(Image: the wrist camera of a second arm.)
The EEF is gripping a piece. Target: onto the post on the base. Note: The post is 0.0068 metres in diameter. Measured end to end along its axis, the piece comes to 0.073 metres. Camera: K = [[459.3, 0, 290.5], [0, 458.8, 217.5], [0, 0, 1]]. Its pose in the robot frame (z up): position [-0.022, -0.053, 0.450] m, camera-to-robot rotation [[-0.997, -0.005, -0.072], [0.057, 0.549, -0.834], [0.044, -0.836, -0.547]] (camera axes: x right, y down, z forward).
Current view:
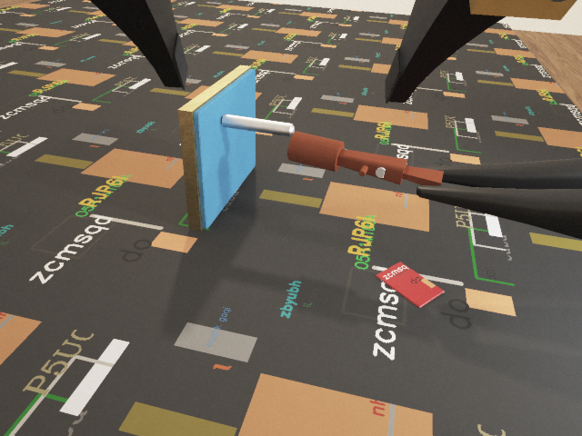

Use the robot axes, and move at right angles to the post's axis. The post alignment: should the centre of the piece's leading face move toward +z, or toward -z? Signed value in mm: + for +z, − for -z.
+5
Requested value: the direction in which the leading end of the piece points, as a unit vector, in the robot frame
[0.91, -0.40, 0.04]
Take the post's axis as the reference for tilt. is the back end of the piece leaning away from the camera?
no
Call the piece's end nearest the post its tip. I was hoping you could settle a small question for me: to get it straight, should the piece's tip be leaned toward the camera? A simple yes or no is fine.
Yes
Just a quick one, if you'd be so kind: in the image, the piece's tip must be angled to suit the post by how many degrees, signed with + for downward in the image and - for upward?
+4.3°
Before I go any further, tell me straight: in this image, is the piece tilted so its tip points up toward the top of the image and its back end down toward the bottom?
Yes
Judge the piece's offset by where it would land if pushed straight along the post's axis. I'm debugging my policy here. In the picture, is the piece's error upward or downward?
Downward
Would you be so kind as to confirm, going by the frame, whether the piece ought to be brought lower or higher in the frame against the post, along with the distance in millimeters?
Higher, 8 mm
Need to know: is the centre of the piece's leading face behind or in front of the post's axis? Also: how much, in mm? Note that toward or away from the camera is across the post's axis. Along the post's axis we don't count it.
Hard to tell from this view: somewhere between 9 mm in front and 2 mm behind. I'd look again from closer, or from another side.
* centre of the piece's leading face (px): (292, 145)
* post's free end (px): (293, 130)
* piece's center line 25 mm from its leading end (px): (340, 157)
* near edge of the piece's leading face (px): (288, 145)
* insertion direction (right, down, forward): [-0.96, -0.18, 0.19]
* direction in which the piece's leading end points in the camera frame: [-0.93, -0.26, 0.25]
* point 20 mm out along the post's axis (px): (332, 136)
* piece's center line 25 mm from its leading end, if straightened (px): (341, 153)
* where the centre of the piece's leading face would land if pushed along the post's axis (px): (289, 145)
